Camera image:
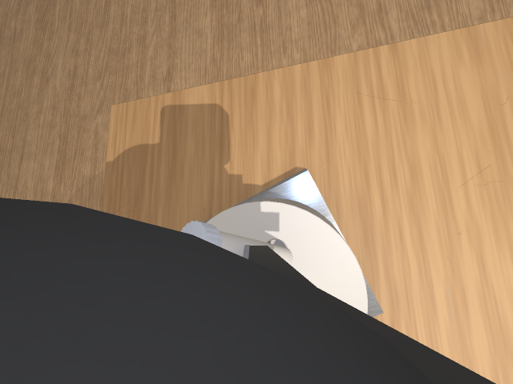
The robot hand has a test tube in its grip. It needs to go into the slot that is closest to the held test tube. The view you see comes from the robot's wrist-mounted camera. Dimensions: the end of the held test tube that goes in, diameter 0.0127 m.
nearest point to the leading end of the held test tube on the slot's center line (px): [272, 256]
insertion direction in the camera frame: [0.19, -0.02, 0.98]
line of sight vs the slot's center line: 15 degrees
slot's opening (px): [275, 251]
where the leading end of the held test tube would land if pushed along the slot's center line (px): [285, 253]

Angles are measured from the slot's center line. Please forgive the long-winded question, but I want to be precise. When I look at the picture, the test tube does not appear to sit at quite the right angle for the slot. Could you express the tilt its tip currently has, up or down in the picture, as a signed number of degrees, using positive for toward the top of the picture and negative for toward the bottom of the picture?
-17°

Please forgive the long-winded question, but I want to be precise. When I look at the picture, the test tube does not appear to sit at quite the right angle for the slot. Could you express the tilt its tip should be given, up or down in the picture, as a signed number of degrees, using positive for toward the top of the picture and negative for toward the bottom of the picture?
+17°
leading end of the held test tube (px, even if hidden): [283, 259]

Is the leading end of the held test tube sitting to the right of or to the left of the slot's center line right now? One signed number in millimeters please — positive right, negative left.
5
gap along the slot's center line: 11 mm
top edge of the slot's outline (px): [275, 240]

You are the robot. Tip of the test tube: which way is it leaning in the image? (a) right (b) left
a

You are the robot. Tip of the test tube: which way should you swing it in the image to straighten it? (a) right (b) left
b
